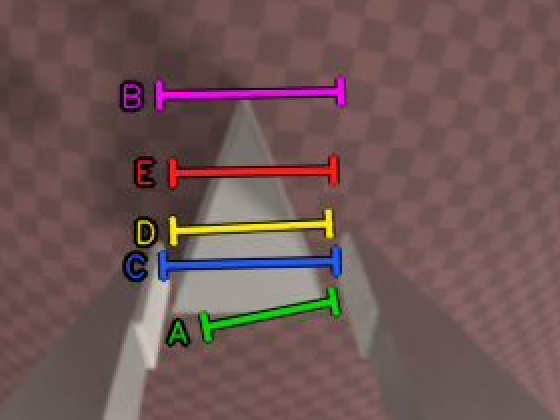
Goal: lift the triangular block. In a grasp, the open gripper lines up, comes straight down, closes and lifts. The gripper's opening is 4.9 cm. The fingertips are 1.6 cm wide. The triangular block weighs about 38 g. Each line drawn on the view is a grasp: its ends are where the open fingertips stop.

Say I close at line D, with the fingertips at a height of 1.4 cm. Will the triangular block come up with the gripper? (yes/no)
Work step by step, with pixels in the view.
Open fingertips: (173, 231) and (329, 223)
Way in: clear.
The fingers overlap it by 1.0 cm from their tips.
Width at the pads: 3.5 cm
Once gripped, the pads press on it about 20° from head-on.
Weight: about 38 g
Center of mass: (246, 236), 0.4 cm horizontally from the middle of where it's gripped
The pads can hold that.
Answer: yes
